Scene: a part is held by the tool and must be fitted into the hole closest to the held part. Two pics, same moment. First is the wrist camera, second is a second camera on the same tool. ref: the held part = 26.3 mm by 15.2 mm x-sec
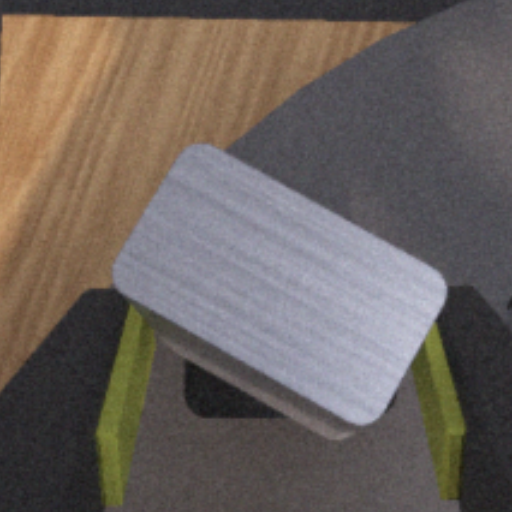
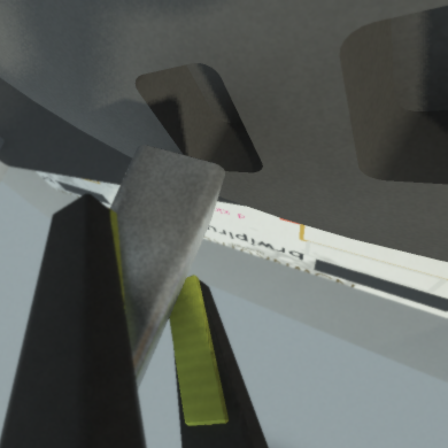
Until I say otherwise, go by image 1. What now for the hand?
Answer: Swing the part's tail end 2° to the right and 4° toward the top of the picture, pivoting on its leading end. Twist it 30° anticlockwise, as seen from its tail end. Shift the part 1.9 mm to the right. Then slide it straight in.
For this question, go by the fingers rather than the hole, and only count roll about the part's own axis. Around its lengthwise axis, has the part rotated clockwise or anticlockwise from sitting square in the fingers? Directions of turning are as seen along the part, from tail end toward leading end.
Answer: clockwise
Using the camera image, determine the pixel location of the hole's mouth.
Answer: (290, 352)
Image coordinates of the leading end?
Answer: (280, 341)
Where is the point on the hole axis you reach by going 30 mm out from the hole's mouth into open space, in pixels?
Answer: (304, 304)
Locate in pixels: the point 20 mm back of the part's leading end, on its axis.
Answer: (280, 319)
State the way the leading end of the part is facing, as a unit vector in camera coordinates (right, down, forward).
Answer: [-0.03, 0.15, 0.99]
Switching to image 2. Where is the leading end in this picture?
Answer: (178, 188)
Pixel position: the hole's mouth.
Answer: (200, 127)
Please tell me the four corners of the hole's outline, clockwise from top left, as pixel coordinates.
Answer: (128, 77), (212, 58), (267, 173), (193, 169)
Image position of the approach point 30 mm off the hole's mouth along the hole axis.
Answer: (128, 260)
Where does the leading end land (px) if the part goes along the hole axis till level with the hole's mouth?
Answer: (208, 134)
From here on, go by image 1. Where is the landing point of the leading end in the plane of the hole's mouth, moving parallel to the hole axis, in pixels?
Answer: (276, 359)
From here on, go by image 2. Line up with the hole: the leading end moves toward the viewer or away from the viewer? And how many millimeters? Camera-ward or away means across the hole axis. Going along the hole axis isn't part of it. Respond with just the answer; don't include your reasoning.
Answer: 0.8 mm toward
